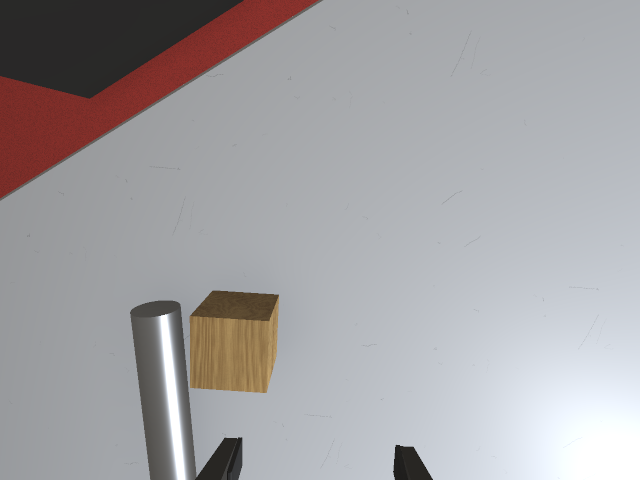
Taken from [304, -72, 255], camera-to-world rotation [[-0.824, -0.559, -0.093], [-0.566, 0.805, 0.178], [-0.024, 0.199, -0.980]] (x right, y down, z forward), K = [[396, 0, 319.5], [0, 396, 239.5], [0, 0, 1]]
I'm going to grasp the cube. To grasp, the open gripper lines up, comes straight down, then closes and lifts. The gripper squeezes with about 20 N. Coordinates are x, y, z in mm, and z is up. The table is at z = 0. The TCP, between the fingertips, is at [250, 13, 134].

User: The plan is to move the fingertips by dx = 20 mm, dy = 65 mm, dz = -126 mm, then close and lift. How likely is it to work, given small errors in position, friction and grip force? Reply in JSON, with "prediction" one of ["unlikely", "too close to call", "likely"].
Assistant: {"prediction": "too close to call"}

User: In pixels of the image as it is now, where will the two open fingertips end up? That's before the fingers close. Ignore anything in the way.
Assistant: [208, 371] and [284, 374]

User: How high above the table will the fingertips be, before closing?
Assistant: 8 mm

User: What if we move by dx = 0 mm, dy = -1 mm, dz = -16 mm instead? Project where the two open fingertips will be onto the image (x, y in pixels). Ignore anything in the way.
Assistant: [252, 419] and [388, 426]

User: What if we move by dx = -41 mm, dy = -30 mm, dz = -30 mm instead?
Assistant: [377, 398] and [503, 403]

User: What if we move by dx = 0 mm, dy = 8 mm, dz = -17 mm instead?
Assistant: [241, 434] and [375, 440]

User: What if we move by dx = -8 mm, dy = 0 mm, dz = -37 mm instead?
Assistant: [275, 399] and [394, 405]
